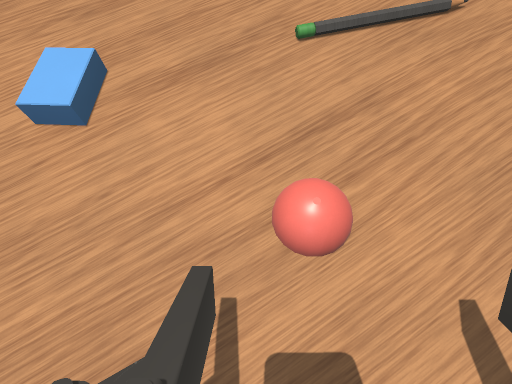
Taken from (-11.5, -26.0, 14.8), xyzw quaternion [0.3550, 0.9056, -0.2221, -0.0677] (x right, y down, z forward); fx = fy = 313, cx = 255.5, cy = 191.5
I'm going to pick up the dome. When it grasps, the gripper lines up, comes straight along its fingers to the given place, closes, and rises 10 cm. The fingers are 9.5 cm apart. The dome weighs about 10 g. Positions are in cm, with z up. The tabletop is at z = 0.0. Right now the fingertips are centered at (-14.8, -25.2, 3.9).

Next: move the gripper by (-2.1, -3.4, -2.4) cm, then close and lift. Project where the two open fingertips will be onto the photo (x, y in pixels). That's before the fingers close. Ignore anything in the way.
(212, 211) and (421, 211)

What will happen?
It slips out of the fingers as they lift.
